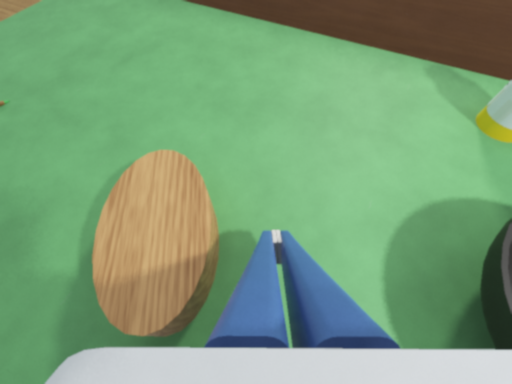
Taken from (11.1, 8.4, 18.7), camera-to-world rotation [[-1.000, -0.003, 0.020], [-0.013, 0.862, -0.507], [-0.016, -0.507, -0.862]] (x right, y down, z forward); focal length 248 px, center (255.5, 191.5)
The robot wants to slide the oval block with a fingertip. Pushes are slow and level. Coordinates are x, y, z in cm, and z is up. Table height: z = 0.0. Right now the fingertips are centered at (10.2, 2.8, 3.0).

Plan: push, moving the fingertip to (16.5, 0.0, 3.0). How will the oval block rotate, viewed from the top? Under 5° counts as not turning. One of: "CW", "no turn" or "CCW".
CCW
